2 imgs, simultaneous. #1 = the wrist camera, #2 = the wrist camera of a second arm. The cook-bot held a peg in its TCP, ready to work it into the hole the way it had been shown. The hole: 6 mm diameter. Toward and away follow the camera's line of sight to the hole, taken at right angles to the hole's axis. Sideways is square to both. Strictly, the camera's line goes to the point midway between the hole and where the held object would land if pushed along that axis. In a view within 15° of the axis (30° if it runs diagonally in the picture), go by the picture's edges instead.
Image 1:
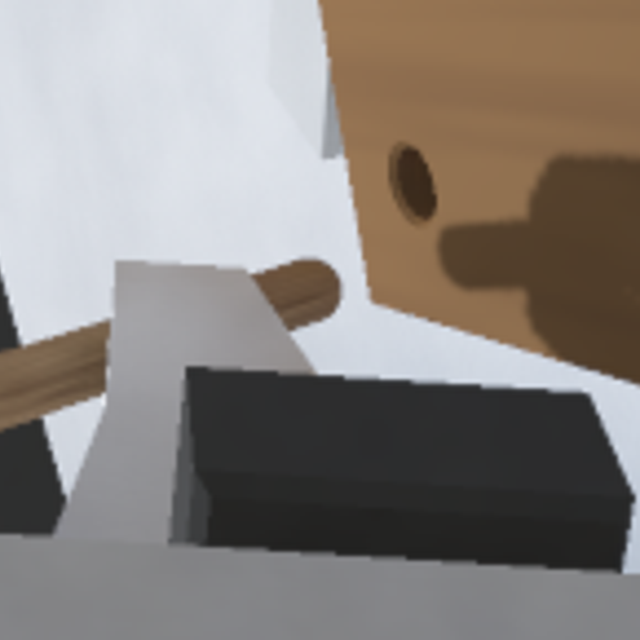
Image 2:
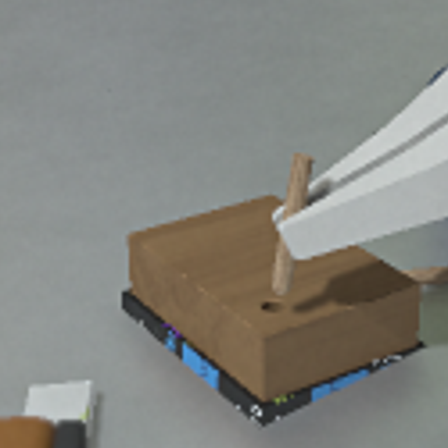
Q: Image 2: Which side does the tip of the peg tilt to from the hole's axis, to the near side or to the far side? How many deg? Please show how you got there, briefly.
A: If it were straight, the peg would be seen about 61° from end-on
It's seen about 68° from end-on
Its tail end leans 68 - 61 = 7° to the far side, so its tip points to the near side
=> Near side, 7°

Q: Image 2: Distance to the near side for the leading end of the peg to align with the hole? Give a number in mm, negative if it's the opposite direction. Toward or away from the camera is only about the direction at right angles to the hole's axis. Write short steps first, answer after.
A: Image 2: tip at (280, 294), hole at (273, 305)
Image 1: tip at (334, 282), hole at (411, 184)
Let g be the gap along the axis, d the offset away from image 2's camera, and s the offset to the right in image 2
s ≈ 1.6 mm
In image 2 it looks 2.9 mm out along the axis: 0.87 g + 0.49 d = 2.9
In image 1 it looks 8.2 mm out along the axis: 0.87 g - 0.36 d - 0.34 s = 8.2
Solving: g = 7.2 mm, d = -6.9 mm
=> -6.9

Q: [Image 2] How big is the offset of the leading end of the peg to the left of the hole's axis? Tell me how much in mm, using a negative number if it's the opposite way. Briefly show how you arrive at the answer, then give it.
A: Tip at (280, 294), hole at (273, 305)
Gap along the axis ≈ 7.2 mm
Pushed straight in, it lands at (280, 318)
Its miss has a component of 6.4 px right
Scale that way ≈ 3.95 px/mm
Offset = 6.4 / 3.95 = 1.6 mm
=> -1.6

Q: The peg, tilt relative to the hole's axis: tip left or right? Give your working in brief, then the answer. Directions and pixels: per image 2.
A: Tip at (280, 294)
30 mm back along its center line: (299, 180)
If it were straight, that would be at (281, 184)
The difference has a component of 18.3 px right
At about 4.18 px/mm, that's 18.3 / 4.18 = 4.4 mm
Its tail end leans asin(4.4 / 30) = 8° that way, so its tip points left
=> Left
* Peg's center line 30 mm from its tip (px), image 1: (19, 384)
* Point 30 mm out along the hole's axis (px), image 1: (75, 271)
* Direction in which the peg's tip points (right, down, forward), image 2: [-0.14, 0.93, 0.33]
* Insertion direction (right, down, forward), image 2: [0.01, 0.90, 0.44]
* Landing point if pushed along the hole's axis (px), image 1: (408, 261)

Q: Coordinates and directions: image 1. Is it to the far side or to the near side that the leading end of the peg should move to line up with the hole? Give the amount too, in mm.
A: Near side, 4.1 mm

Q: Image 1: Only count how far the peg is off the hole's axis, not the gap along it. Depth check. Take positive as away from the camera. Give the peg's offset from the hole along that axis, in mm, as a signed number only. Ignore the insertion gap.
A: +4.1
